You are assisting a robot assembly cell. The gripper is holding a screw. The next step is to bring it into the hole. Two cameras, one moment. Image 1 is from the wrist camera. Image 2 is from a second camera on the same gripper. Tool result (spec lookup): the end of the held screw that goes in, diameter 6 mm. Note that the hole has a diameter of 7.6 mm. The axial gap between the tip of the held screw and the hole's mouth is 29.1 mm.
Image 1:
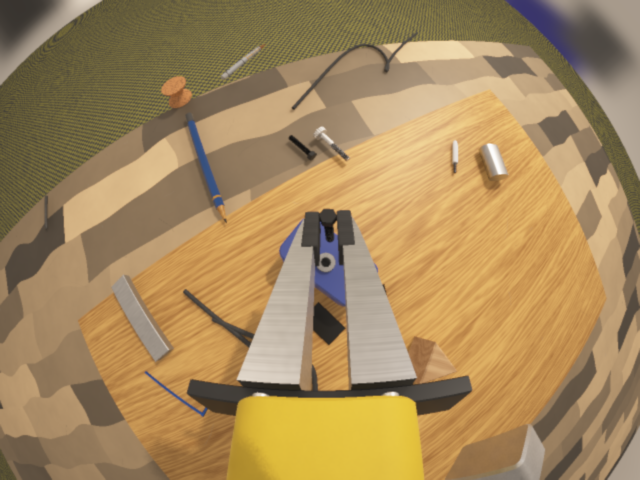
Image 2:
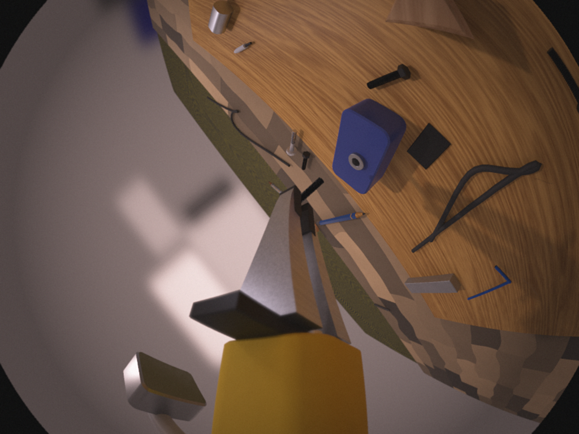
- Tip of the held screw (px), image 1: (330, 238)
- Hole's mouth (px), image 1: (325, 262)
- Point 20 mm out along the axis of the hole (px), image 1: (328, 258)
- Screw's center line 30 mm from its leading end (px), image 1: (328, 219)
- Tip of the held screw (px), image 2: (321, 179)
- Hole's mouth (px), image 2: (355, 162)
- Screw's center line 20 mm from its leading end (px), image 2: (302, 196)
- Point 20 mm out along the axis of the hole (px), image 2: (339, 175)
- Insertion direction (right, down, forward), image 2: [0.74, -0.61, 0.27]
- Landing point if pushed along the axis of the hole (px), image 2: (344, 161)
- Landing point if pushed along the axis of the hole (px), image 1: (325, 247)
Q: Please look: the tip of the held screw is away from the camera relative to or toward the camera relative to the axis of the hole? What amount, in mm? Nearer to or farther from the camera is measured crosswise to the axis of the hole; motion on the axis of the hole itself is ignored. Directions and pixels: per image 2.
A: Away, 10.3 mm
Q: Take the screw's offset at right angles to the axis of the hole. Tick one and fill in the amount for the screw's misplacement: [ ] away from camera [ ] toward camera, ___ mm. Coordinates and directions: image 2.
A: Away from camera, 10.3 mm
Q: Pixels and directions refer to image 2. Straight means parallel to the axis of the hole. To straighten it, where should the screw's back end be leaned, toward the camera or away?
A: It should be leaned toward the camera.
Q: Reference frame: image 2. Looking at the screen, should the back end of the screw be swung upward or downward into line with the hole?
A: upward
